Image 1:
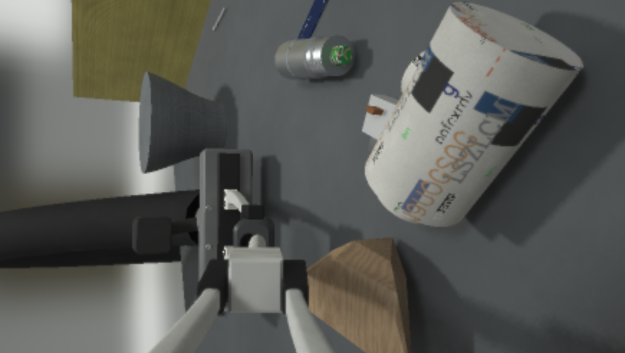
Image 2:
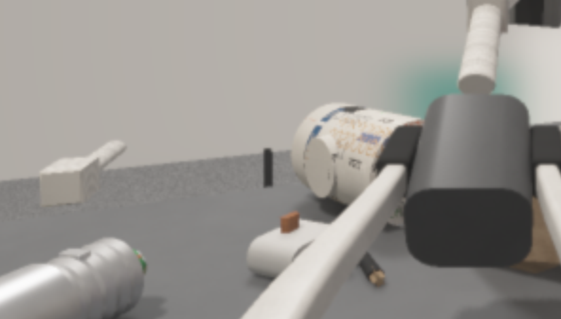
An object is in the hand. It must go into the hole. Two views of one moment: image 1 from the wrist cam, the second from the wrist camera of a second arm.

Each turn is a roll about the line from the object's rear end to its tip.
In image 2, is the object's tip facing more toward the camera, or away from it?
toward
